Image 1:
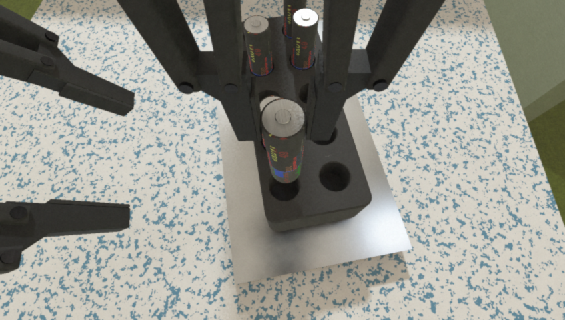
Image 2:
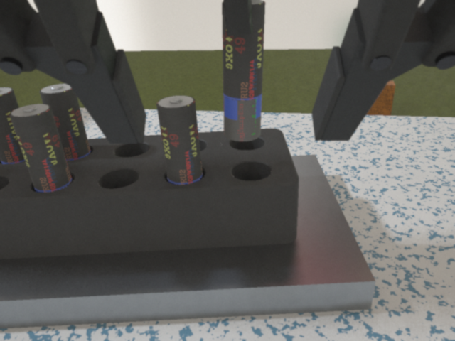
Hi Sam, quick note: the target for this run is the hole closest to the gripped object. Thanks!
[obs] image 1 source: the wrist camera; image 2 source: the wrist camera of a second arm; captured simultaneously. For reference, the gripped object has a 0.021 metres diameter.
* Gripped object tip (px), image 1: [285, 168]
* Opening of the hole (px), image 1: [284, 185]
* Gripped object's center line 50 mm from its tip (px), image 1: [284, 137]
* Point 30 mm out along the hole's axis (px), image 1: [284, 171]
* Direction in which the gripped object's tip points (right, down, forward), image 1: [0.03, 0.35, 0.94]
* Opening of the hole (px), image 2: [251, 170]
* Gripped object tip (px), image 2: [242, 133]
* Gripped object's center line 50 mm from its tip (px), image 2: [243, 44]
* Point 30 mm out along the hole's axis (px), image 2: [249, 123]
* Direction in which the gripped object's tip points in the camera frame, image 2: [0.01, 0.86, 0.50]
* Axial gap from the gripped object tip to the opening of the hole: 22.9 mm
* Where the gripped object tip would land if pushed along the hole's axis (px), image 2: [243, 168]
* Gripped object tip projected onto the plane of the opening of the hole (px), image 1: [285, 179]

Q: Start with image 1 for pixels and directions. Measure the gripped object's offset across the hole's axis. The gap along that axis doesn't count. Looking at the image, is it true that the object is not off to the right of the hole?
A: No

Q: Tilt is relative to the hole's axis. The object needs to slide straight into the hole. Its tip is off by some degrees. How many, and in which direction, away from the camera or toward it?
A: 3 degrees, away from the camera.

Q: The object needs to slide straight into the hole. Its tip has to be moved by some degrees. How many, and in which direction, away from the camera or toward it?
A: 3 degrees, toward the camera.

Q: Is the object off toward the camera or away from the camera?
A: away from the camera

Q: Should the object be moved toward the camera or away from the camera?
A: toward the camera

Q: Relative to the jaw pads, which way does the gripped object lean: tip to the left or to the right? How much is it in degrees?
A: Right, 1°
